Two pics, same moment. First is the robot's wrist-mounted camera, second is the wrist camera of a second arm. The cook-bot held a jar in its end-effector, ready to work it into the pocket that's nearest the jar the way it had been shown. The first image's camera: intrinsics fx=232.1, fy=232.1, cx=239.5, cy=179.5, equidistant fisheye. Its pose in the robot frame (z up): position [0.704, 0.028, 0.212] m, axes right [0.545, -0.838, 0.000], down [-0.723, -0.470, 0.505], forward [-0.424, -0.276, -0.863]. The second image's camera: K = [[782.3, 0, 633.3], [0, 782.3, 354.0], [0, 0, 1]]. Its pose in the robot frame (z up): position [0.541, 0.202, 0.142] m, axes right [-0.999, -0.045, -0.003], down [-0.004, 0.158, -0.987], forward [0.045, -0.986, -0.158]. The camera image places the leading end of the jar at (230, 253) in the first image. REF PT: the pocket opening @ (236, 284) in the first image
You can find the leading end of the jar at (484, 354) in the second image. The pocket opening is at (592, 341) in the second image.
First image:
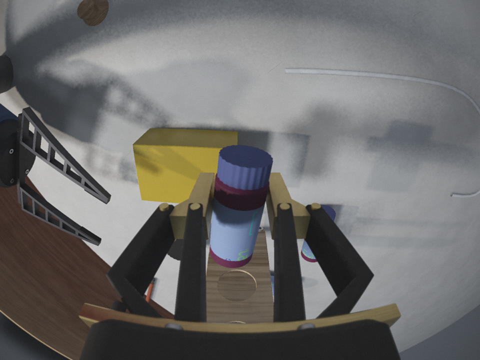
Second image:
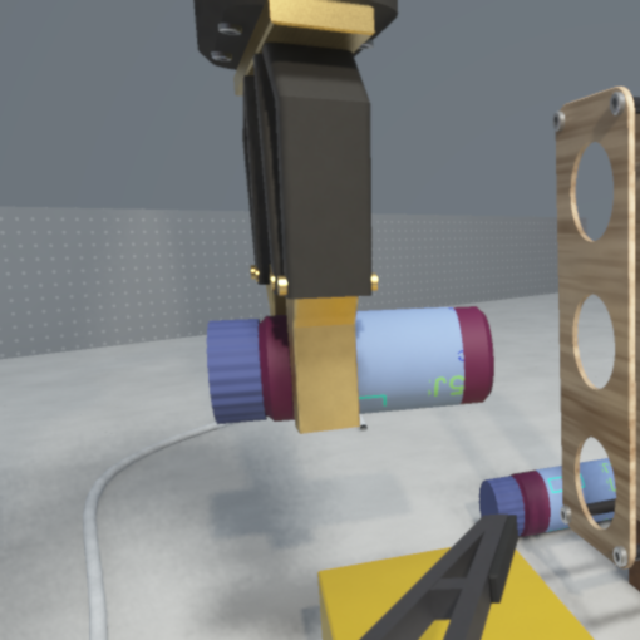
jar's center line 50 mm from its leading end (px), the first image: (240, 193)
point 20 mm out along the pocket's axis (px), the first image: (237, 270)
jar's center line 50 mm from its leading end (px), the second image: (308, 366)
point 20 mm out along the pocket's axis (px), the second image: (537, 346)
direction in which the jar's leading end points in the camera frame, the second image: [0.92, -0.07, 0.39]
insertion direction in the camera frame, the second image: [0.87, -0.08, 0.48]
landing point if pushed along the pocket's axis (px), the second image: (598, 344)
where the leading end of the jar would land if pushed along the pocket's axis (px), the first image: (230, 284)
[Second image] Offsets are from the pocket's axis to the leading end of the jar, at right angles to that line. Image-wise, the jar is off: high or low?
Low
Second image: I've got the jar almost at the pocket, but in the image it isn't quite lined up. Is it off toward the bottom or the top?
bottom
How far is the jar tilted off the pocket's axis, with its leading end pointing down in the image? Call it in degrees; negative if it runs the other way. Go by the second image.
1
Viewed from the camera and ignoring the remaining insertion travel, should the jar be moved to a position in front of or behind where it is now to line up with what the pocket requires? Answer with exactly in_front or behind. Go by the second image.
behind
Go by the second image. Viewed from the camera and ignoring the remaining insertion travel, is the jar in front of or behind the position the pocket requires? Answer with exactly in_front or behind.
in_front
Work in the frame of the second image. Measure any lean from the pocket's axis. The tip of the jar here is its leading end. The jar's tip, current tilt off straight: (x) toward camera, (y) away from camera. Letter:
x
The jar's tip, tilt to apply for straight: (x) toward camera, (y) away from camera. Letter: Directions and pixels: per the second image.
y
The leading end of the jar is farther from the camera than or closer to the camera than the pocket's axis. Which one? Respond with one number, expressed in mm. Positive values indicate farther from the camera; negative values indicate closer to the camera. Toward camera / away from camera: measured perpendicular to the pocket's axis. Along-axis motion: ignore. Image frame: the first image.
0.4
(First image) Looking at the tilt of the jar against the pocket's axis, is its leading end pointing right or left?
left
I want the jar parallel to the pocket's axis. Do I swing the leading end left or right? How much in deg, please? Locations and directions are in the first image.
right, 6°
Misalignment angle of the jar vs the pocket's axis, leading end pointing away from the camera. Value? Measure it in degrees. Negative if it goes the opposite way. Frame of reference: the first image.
0
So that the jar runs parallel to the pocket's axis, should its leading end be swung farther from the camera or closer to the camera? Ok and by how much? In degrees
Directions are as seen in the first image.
0°
